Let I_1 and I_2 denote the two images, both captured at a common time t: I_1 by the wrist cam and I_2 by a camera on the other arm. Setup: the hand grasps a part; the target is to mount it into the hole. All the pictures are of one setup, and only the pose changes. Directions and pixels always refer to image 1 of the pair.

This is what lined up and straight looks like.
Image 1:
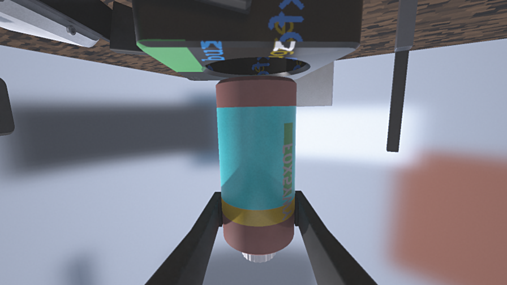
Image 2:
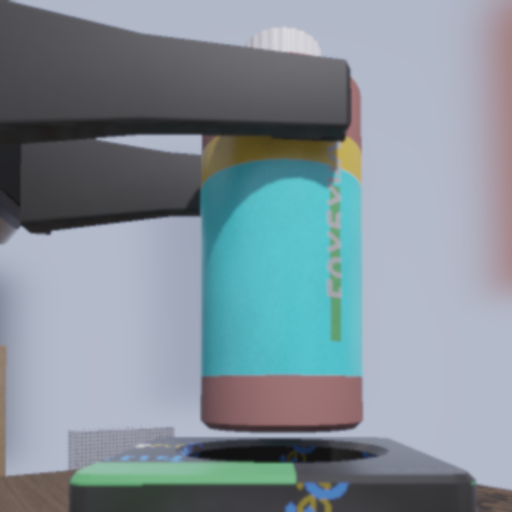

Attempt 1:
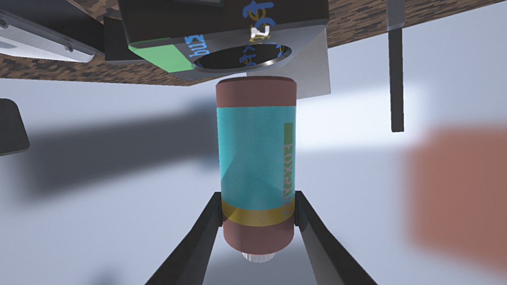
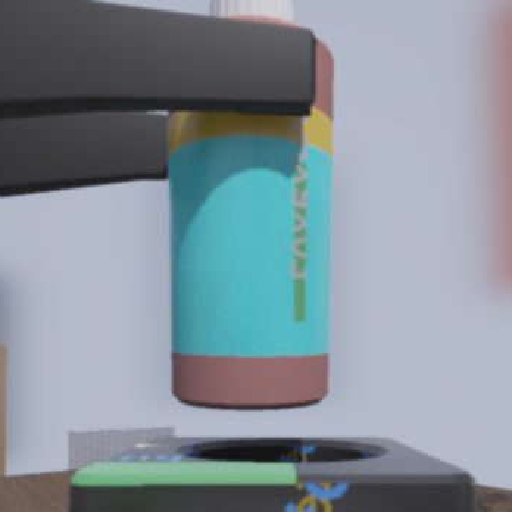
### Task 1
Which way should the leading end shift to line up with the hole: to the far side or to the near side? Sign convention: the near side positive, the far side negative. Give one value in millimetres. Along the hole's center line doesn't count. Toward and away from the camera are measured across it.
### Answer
-8
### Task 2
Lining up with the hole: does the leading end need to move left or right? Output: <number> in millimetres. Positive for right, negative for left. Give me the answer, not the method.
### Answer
-6
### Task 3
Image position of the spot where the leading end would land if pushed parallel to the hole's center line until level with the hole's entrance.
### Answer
[252, 56]
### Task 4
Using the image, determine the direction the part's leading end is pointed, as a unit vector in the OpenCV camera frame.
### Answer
[-0.02, -0.98, -0.18]

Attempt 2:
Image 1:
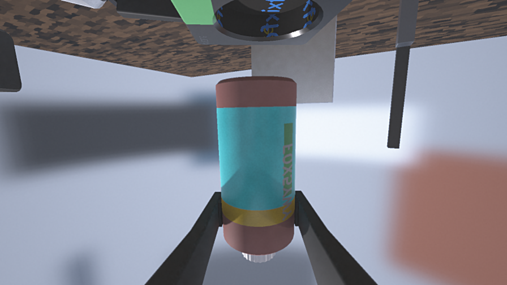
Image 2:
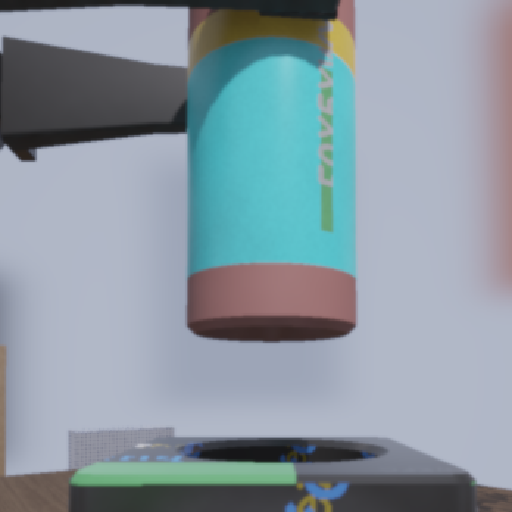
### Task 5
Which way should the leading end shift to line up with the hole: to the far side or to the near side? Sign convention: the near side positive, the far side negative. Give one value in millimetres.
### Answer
-3
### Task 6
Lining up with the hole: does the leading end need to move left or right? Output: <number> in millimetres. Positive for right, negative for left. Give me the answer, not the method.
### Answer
6
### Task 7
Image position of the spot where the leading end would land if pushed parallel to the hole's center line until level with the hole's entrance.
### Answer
[254, 21]
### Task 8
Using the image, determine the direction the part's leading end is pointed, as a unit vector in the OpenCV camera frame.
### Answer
[-0.02, -0.98, -0.18]

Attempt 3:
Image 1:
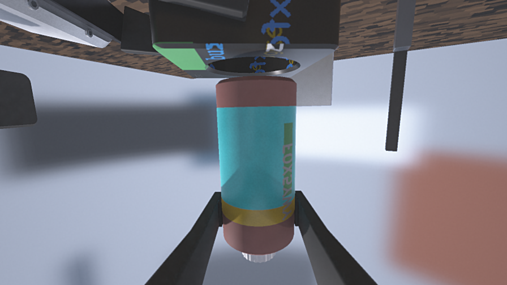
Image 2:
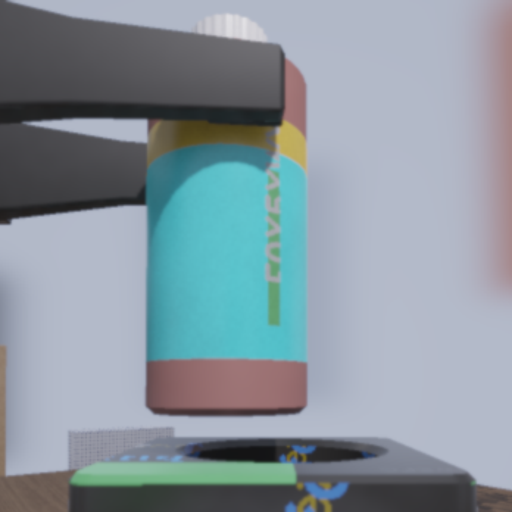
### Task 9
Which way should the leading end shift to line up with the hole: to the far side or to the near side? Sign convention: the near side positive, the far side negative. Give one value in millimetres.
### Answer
-14
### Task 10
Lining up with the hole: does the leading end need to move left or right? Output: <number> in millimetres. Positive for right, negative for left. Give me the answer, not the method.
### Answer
-2
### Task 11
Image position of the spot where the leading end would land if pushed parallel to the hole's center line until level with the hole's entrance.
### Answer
[255, 63]
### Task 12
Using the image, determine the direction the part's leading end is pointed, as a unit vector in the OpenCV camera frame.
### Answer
[-0.02, -0.98, -0.18]

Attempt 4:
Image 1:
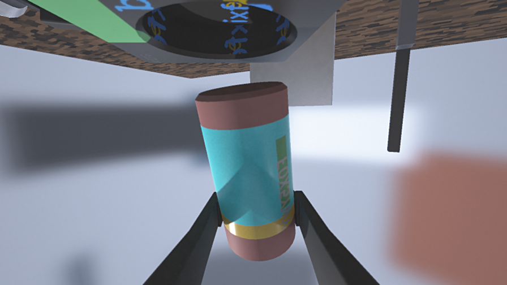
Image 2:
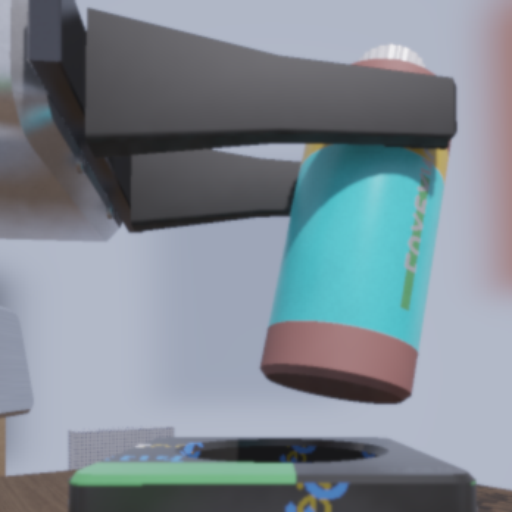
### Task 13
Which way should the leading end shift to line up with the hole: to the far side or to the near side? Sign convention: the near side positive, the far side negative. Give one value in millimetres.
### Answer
14
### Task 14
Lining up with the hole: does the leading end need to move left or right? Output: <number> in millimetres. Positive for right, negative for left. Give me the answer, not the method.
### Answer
-7
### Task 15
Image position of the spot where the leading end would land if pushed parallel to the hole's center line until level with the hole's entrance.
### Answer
[239, 52]
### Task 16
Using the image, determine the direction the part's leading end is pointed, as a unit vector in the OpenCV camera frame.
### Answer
[-0.12, -0.92, -0.37]
